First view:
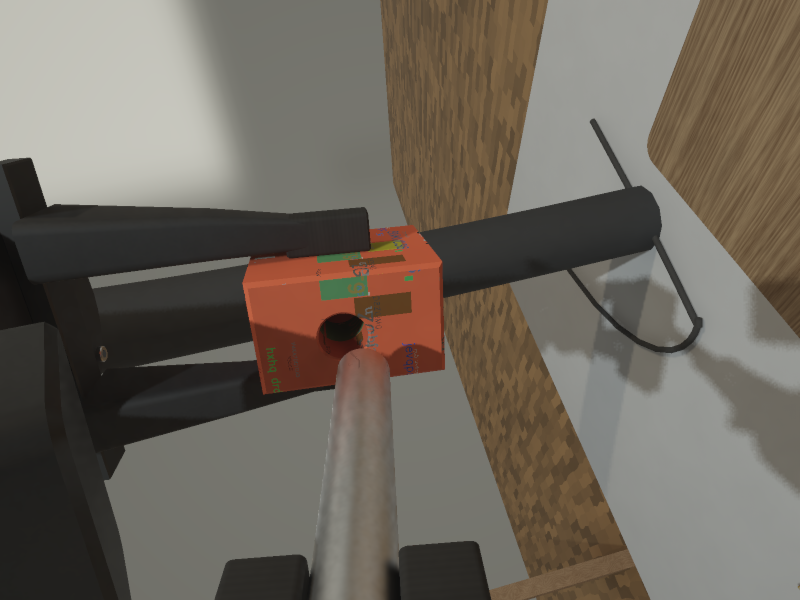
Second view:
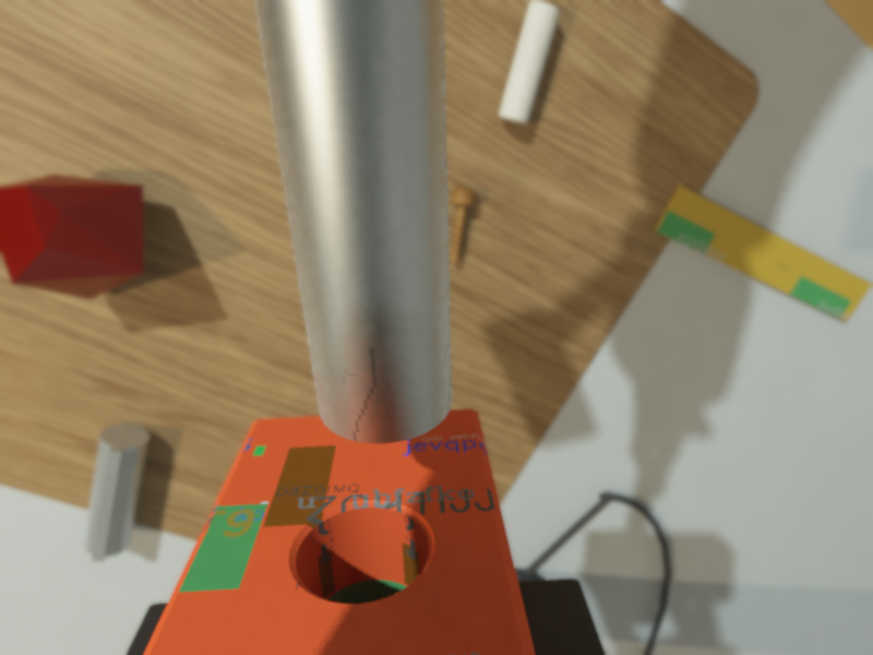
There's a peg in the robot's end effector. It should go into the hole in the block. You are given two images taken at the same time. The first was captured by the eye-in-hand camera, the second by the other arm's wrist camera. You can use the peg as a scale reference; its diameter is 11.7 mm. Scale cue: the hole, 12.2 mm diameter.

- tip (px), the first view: x=363, y=371
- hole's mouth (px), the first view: x=343, y=337
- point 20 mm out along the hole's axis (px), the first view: x=350, y=377
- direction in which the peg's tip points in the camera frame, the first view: [-0.04, -0.38, 0.92]
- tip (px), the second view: x=385, y=400
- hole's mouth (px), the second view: x=362, y=546
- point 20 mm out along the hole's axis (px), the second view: x=343, y=346
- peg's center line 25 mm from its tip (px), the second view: x=359, y=98
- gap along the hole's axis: 13.2 mm
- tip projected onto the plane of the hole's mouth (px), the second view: x=393, y=520
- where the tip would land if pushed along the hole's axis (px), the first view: x=358, y=345
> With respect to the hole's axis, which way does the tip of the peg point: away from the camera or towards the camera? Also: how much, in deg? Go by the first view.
away, 1 degree
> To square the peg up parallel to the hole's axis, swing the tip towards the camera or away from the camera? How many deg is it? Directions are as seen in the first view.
towards, 1 degree
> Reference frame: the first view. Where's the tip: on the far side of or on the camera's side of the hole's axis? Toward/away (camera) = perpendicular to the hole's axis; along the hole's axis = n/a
far side
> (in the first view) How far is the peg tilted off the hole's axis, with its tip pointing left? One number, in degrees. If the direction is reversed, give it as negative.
-7
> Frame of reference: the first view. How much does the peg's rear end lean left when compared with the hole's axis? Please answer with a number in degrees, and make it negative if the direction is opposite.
7
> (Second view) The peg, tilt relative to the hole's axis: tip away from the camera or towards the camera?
away
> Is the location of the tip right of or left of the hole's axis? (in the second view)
right
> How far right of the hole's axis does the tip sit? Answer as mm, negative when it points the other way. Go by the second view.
3.1
